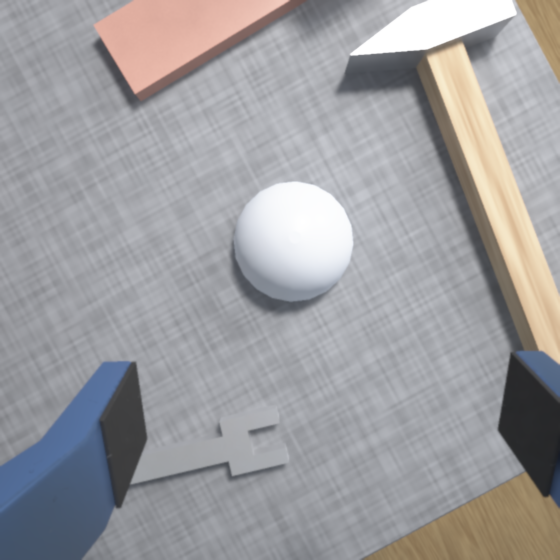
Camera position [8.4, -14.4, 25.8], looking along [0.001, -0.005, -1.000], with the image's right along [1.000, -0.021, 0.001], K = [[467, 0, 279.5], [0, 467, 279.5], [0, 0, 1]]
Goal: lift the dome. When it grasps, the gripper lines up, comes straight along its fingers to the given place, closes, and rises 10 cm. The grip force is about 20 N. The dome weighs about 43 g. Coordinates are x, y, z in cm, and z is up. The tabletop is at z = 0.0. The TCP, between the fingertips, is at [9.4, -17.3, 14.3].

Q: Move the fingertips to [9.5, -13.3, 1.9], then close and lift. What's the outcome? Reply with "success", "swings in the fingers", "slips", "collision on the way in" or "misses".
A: slips

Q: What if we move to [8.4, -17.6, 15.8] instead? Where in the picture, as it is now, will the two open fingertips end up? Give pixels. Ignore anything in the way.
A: [75, 432] and [491, 421]

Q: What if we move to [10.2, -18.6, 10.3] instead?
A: [202, 406] and [469, 399]

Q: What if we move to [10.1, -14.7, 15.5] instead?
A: [155, 296] and [558, 286]
